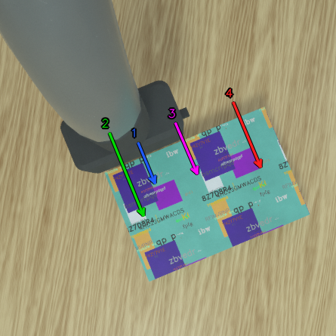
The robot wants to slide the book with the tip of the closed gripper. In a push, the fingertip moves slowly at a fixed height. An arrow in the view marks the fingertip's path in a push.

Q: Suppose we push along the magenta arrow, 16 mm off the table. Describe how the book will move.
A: It slides along with almost no turn.
